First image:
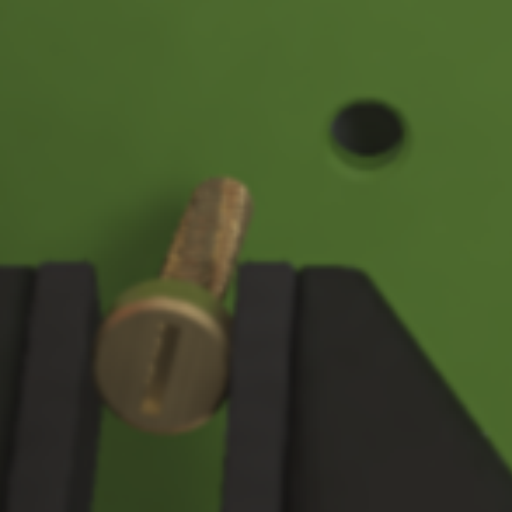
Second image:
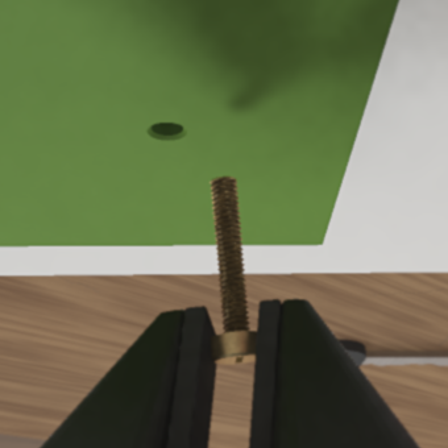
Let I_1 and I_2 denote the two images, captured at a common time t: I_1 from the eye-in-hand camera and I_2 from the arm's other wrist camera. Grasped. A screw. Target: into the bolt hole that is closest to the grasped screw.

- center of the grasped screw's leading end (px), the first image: (221, 205)
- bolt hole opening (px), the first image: (366, 140)
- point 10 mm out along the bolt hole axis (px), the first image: (360, 230)
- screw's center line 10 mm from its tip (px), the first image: (193, 281)
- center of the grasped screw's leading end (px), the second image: (223, 180)
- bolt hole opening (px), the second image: (167, 131)
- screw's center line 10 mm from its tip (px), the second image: (231, 268)
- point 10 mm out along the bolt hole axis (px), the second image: (166, 213)
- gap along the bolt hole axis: 7 mm
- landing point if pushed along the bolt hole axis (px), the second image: (222, 124)
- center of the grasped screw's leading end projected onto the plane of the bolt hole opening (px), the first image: (232, 145)
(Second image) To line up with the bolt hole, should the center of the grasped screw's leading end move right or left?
left
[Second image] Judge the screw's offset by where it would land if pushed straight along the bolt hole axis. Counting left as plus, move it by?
6 mm
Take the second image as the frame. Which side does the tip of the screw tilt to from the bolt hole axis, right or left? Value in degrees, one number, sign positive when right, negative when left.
-4.0
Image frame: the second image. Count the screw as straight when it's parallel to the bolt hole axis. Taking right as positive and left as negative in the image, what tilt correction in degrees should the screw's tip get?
4.0°
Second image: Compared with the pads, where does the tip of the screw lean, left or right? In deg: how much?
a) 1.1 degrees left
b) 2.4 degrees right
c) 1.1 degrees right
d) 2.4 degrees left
d
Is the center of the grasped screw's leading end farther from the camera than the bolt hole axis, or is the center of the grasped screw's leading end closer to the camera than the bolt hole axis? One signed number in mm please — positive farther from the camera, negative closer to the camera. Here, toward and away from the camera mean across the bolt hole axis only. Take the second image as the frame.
-2
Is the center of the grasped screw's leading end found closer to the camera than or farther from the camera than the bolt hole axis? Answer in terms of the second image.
closer
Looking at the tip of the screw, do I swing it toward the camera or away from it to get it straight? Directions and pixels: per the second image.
Away
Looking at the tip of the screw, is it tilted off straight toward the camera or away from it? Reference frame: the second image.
Toward
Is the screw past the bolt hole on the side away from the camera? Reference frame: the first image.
Yes
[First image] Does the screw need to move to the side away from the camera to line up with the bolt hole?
No
